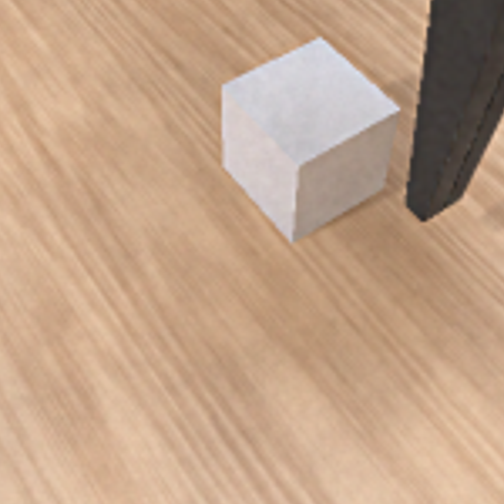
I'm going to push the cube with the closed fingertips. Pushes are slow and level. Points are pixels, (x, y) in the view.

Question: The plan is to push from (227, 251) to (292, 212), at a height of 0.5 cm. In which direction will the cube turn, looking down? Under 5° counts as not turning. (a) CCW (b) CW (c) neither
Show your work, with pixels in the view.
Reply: In the view, it goes mostly right.
The center of mass is at (306, 139). Projected to the push's height, it's at (303, 166).
The push's line passes below the center of mass.
Pushing right, below the center of mass, turns it counterclockwise.
Answer: a
